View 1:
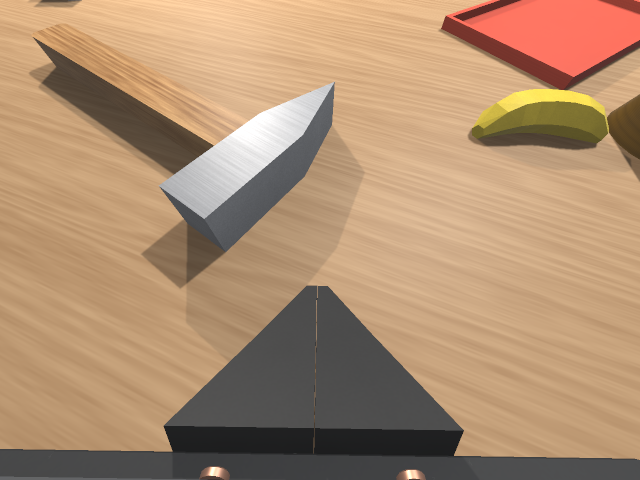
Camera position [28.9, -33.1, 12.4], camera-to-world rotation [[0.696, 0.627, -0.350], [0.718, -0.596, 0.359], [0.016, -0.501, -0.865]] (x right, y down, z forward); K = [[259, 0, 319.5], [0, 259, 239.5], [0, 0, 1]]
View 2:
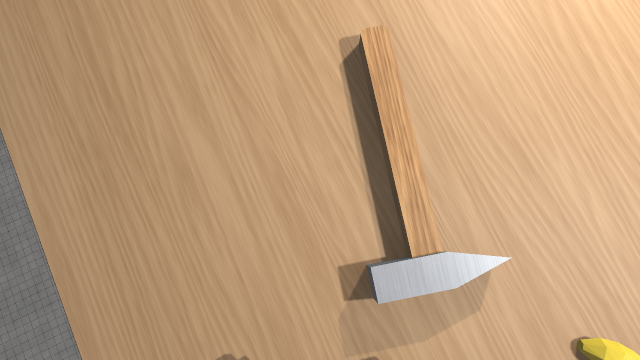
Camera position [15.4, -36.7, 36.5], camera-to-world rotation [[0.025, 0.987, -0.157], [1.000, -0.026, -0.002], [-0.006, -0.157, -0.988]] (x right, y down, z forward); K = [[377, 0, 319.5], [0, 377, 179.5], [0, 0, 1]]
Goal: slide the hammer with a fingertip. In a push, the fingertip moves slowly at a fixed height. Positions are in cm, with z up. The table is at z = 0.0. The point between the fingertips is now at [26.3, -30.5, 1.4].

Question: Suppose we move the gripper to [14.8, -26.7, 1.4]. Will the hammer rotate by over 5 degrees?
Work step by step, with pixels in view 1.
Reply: The push goes from [317, 295] to [235, 130].
In view 1, it goes mostly up.
The center of mass is at [244, 155].
The push's line passes through the center of mass.
Pushing up, through the center of mass, slides it with almost no turn.
Answer: No.
